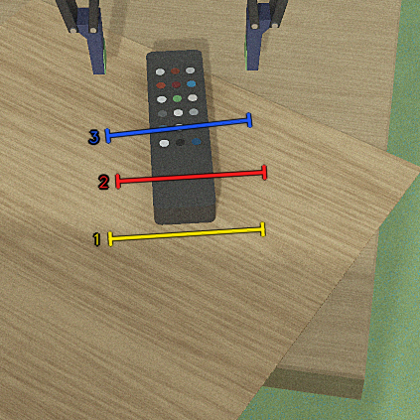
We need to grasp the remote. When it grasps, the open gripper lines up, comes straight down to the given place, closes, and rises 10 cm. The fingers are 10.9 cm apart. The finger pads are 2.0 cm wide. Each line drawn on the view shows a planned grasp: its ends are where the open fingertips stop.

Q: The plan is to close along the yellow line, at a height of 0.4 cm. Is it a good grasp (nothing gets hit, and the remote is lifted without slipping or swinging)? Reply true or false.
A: false
